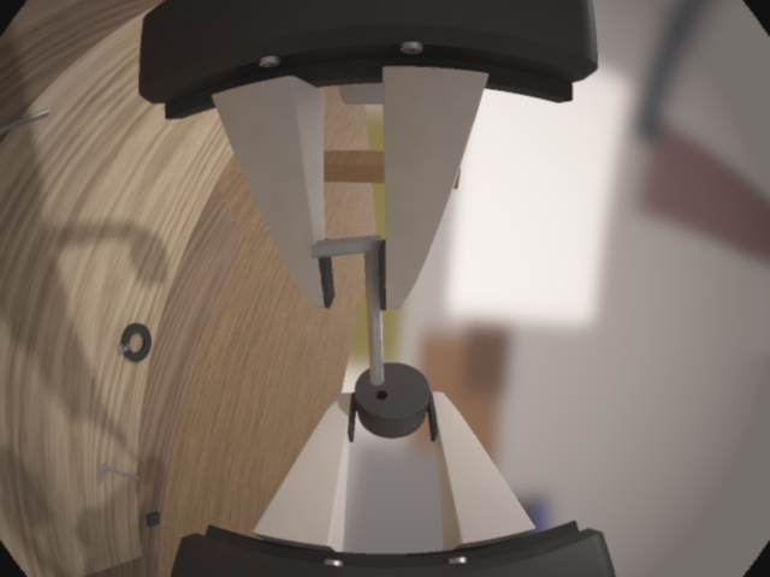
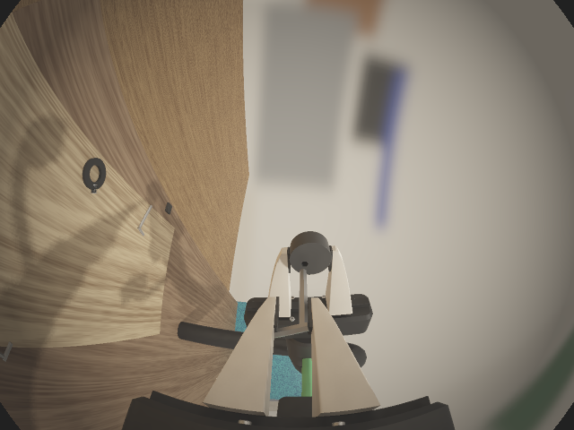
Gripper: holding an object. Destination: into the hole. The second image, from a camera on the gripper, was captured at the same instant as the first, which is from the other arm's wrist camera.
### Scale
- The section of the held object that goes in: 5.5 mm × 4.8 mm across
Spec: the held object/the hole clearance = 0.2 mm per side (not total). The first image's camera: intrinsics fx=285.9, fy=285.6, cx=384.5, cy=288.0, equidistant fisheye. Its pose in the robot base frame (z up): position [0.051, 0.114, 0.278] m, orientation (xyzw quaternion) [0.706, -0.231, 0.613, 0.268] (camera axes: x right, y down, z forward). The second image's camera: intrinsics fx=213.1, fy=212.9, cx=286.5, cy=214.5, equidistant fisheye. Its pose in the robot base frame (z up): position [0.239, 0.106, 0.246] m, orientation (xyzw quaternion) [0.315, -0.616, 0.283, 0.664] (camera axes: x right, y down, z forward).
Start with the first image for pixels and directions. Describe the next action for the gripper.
Tilt the object's rear end 8 degrees toward the viewer, pivoting on its tip. Turn it 23 degrees clockwise, as seen from its rear end. Move the object 1.6 mm to the right. Then push it straight in.
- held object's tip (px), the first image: (377, 381)
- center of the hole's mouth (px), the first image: (381, 395)
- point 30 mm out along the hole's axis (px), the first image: (380, 340)
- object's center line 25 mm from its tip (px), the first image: (375, 327)
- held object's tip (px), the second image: (302, 271)
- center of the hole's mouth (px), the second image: (304, 264)
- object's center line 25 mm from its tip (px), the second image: (303, 292)
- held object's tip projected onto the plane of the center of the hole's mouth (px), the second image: (302, 264)
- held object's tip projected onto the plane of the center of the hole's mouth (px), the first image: (377, 395)
